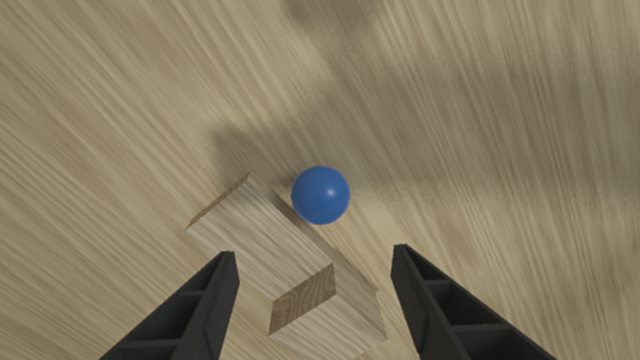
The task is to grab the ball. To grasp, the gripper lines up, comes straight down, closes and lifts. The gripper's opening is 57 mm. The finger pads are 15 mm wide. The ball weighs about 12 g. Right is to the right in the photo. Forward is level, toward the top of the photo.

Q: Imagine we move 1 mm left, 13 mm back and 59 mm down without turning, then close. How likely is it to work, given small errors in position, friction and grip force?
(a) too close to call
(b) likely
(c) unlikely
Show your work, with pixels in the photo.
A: Open fingertips: (260, 210) and (359, 206)
Their height above the table: 19 mm
Way in: clear.
The fingers overlap it by 14 mm from their tips.
Width at the pads: 33 mm
Once gripped, the pads press on it about 10° from head-on.
Weight: about 12 g
Center of mass: (320, 195), 7 mm horizontally from the middle of where it's gripped
The pads can hold that.
Answer: b

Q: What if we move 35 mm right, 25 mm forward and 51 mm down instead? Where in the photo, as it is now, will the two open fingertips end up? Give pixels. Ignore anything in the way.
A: (325, 153) and (439, 149)

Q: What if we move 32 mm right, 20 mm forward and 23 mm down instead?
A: (322, 188) and (459, 183)

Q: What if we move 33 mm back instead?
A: (247, 327) and (383, 321)

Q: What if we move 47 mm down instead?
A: (257, 202) and (368, 198)
